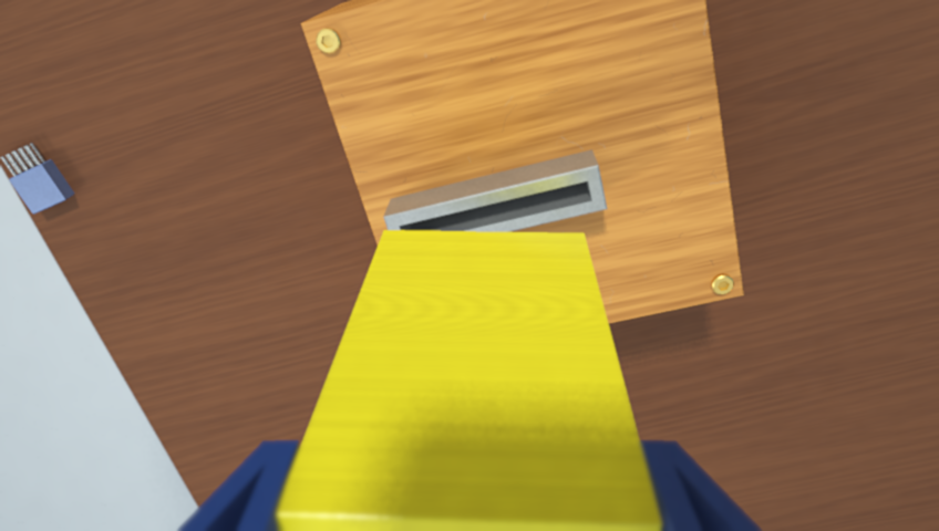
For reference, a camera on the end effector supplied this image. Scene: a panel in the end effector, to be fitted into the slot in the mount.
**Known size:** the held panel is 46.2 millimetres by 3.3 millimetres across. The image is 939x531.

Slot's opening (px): x=494, y=213
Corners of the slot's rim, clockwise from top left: x=399, y=225, x=588, y=180, x=592, y=200, x=405, y=244
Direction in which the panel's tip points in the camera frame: [0.04, -0.42, 0.91]
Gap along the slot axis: 14.2 mm
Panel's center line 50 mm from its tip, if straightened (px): x=477, y=350
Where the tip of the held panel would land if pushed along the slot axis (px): x=484, y=215
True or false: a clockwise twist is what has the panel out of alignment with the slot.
True
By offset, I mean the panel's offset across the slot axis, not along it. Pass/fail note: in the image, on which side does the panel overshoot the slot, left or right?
Left
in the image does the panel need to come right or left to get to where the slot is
right
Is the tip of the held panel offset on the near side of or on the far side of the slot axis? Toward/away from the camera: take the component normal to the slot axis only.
Far side
